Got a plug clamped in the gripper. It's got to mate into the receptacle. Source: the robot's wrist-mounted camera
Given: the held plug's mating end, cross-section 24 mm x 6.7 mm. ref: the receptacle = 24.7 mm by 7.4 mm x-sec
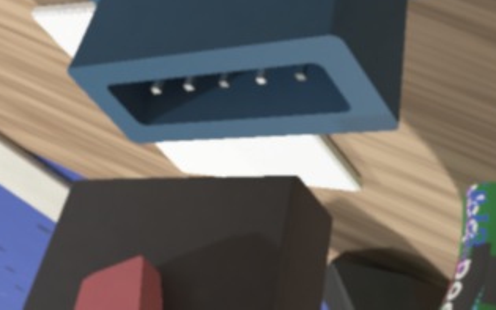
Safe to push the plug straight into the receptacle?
Yes. It's lined up and straight, so guide it straight in.

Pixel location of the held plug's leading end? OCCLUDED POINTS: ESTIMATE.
[193, 196]

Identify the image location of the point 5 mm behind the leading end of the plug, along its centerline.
[178, 254]

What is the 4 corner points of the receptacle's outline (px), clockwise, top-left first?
[103, 85], [319, 61], [354, 111], [140, 126]

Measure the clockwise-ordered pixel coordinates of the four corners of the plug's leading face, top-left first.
[71, 177], [300, 172], [336, 217], [110, 214]

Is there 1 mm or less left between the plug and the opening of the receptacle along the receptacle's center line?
No

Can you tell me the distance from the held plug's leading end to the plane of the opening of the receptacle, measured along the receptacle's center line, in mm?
10.0 mm

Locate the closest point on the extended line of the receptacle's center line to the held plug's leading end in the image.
[193, 196]

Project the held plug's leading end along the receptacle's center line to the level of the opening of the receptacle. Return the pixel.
[220, 97]
